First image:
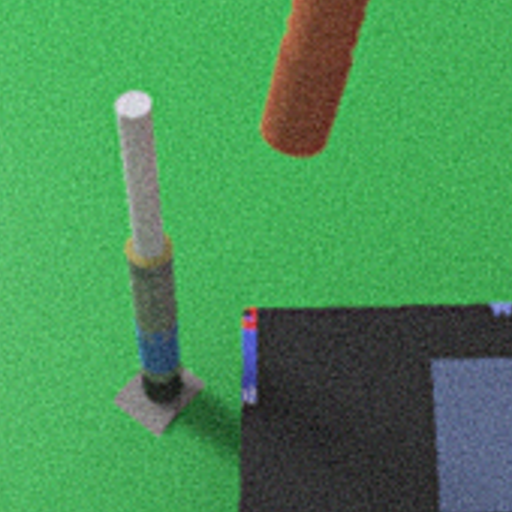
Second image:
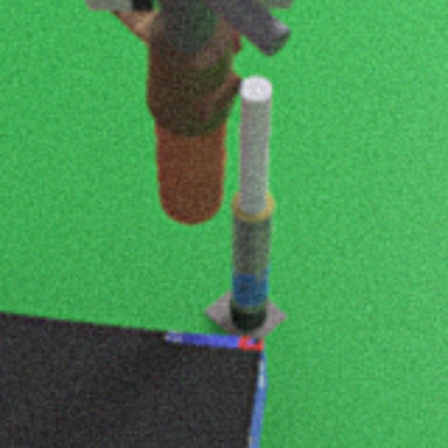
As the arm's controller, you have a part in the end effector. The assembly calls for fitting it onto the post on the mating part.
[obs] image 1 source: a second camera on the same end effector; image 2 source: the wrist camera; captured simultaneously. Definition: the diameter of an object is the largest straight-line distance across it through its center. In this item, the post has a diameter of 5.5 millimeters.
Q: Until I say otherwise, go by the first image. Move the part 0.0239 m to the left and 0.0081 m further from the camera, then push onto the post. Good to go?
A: Not yet. Swing the part's rear end 10° to the left and 3° nearer to the camera, pivoting on its leading end. Then make that move, and push it straight on.
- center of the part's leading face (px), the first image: x=293, y=134
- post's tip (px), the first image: x=133, y=104
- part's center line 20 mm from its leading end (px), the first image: x=324, y=27
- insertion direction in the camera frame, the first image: [0.18, 0.57, 0.80]
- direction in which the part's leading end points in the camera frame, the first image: [0.00, 0.60, 0.80]
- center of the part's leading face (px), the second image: x=191, y=196
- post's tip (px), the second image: x=256, y=88
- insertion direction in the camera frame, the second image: [0.04, 0.67, 0.74]
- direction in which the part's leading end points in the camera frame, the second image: [0.01, 0.53, 0.85]
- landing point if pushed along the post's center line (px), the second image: x=191, y=199
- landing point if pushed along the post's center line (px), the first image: x=293, y=139

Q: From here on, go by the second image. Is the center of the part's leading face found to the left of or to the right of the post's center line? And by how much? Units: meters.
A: left, 0.0109 m

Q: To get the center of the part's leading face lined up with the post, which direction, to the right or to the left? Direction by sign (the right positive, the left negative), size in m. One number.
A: 0.0109

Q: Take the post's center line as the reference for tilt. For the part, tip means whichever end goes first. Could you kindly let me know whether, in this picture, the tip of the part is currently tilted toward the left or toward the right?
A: The tip is tilted toward the left.

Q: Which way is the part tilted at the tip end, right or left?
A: Left

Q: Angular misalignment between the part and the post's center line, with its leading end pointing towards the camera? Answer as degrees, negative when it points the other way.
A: -11

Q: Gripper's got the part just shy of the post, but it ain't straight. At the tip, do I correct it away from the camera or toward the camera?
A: Toward
